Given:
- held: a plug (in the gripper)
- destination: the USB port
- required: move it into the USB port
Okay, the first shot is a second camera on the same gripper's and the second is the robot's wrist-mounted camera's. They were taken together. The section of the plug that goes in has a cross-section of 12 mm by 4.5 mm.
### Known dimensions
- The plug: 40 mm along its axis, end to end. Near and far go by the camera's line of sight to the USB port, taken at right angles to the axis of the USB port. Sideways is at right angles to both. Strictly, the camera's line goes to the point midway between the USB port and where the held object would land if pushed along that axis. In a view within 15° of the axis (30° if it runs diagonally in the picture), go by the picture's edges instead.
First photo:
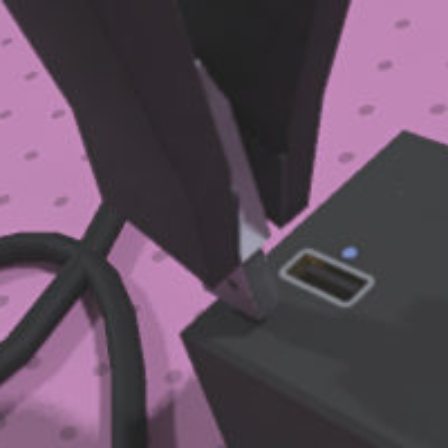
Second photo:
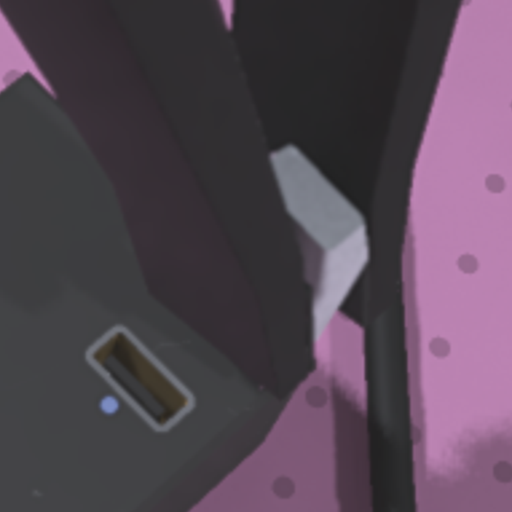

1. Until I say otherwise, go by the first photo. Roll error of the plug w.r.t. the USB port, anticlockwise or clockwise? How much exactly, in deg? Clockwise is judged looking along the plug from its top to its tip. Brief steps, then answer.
Across its tip, its midline runs from (230, 305) to (252, 286)
Matched to the USB port, that would run from (231, 306) to (252, 286)
So it's rolled about 2° clockwise
Answer: clockwise, 2°

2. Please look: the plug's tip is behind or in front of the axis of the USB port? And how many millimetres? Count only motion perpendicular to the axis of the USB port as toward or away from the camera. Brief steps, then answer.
The first photo: tip at (241, 296), USB port at (326, 277)
The second photo: tip at (238, 346), USB port at (140, 378)
Let g be the gap along the axis, d the offset away from the first photo's camera, and s the offset to the right in the first photo
s ≈ -12.3 mm
In the first photo it looks 0.8 mm out along the axis: 0.74 g + 0.68 d + 0.03 s = 0.8
In the second photo it looks 7.5 mm out along the axis: 0.35 g - 0.84 d - 0.41 s = 7.5
Solving: g = 3.1 mm, d = -1.6 mm
Answer: in front, 1.6 mm

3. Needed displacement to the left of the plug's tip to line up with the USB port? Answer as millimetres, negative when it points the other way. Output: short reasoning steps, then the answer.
Tip at (241, 296), USB port at (326, 277)
Gap along the axis ≈ 3.1 mm
Pushed straight in, it lands at (247, 311)
Its miss has a component of 85.5 px to the left
Scale that way ≈ 6.97 px/mm
Offset = 85.5 / 6.97 = 12.3 mm
Answer: -12.3

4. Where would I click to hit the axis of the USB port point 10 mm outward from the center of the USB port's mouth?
(311, 226)

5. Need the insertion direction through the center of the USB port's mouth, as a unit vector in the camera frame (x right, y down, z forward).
[0.30, 0.67, 0.68]

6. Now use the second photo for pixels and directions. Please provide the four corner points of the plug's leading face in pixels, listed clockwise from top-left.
(192, 322), (218, 300), (284, 370), (258, 392)

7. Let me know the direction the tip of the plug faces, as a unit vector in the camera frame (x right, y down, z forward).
[-0.15, 0.28, 0.95]

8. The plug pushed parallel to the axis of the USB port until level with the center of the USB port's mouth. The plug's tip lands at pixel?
(234, 354)
